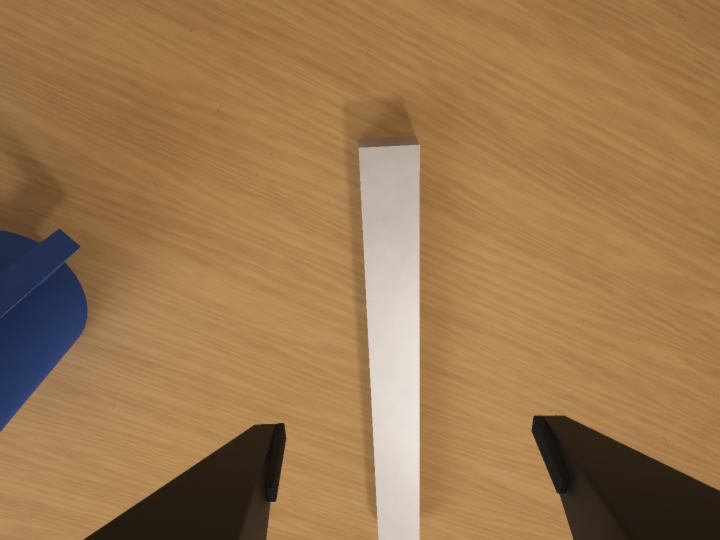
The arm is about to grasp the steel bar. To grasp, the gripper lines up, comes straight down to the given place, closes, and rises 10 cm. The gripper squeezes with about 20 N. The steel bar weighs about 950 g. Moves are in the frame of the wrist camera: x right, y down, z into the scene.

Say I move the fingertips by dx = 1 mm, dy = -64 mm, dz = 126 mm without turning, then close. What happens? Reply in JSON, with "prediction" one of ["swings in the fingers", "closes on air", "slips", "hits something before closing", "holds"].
{"prediction": "swings in the fingers"}

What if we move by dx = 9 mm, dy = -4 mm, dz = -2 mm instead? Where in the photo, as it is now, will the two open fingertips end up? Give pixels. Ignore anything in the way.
[318, 417] and [569, 410]

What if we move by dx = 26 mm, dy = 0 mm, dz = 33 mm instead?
[381, 398] and [579, 392]

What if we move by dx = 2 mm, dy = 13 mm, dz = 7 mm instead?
[295, 472] and [530, 465]

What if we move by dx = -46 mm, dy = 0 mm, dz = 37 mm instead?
[160, 395] and [353, 389]

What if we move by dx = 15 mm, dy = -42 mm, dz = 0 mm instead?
[344, 265] and [590, 257]

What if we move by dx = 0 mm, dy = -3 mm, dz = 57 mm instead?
[307, 373] and [481, 368]
